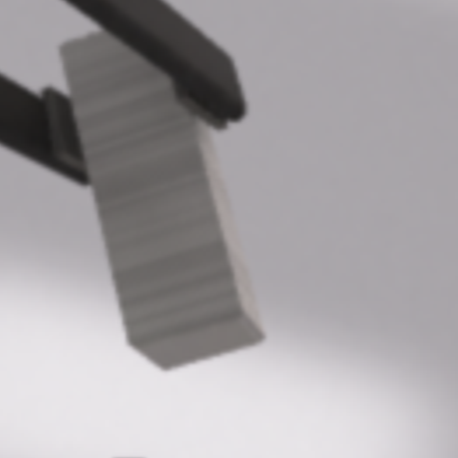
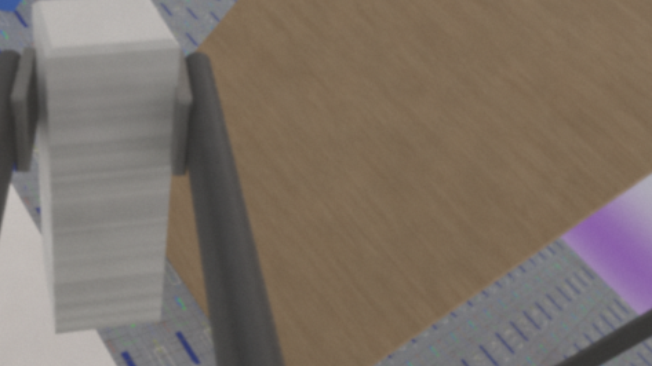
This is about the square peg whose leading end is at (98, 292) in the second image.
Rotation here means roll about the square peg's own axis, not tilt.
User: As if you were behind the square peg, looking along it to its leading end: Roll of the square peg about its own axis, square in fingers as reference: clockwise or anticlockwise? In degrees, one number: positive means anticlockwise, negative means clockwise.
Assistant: 12
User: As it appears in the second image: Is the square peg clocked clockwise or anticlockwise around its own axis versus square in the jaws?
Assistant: Anticlockwise
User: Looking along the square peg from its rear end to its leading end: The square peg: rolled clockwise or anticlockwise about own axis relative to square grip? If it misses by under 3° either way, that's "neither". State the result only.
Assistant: Anticlockwise
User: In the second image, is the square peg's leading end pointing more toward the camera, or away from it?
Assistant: Away
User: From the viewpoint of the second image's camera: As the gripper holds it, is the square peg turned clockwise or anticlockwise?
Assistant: Anticlockwise
